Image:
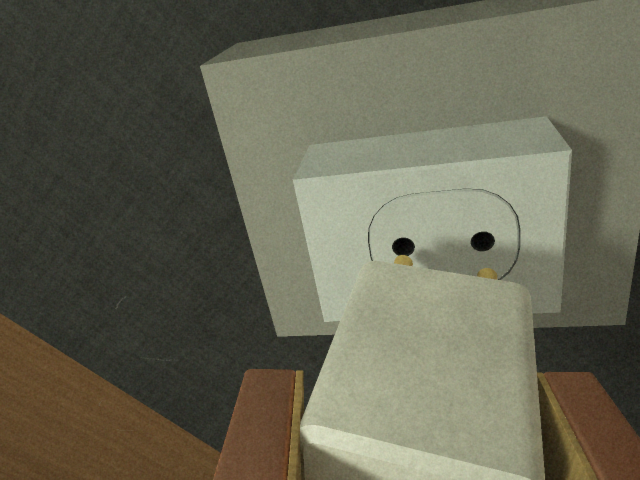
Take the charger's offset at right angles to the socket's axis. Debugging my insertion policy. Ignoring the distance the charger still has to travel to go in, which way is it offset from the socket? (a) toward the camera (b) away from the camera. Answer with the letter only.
b
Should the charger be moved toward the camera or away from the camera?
toward the camera
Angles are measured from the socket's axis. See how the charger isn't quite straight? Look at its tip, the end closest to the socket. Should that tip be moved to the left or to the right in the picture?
Left
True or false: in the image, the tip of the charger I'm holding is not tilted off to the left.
True
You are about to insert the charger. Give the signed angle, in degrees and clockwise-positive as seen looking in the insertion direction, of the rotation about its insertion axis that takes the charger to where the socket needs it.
-10°
